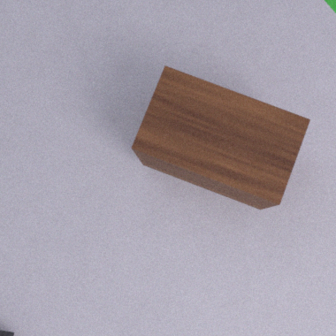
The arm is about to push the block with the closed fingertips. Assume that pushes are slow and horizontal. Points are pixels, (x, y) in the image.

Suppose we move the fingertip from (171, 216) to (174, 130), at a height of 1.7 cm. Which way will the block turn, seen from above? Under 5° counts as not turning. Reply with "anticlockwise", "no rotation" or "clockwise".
clockwise
